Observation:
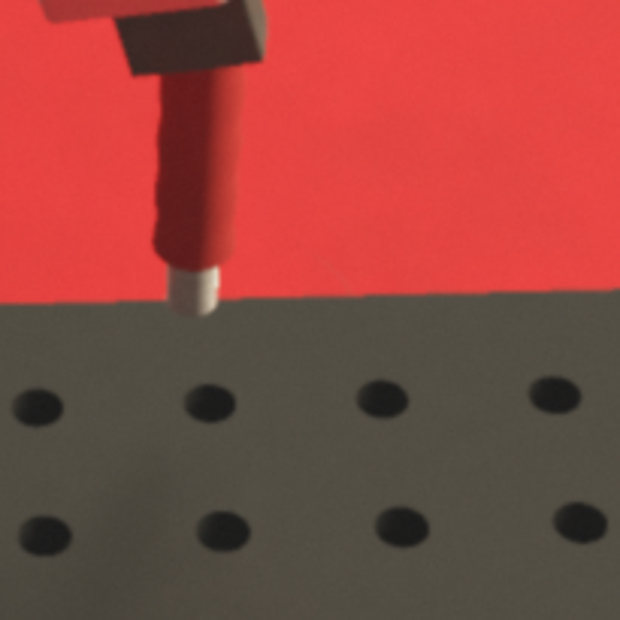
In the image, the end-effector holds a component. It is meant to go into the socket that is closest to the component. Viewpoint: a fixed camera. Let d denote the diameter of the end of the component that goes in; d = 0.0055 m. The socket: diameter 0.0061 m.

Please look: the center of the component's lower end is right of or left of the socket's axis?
left
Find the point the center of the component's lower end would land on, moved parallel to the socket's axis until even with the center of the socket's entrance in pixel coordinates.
(185, 400)
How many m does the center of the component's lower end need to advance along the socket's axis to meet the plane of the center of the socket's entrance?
0.0159 m
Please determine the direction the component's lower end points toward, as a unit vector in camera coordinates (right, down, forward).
[0.02, 0.70, 0.71]
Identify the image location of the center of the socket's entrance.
(209, 403)
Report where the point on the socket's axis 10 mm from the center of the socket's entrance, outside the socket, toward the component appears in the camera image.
(213, 341)
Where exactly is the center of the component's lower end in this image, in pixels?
(190, 300)
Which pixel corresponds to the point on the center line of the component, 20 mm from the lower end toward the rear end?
(197, 165)
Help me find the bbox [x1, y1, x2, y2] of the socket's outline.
[182, 384, 236, 423]
